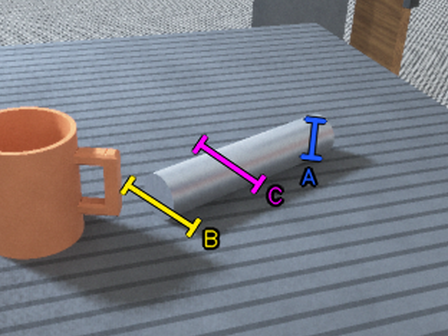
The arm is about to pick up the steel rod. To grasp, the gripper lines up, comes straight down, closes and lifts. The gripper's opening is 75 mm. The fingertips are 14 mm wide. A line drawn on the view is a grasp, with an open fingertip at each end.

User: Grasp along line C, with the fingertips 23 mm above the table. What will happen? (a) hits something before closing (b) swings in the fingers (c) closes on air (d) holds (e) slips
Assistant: e
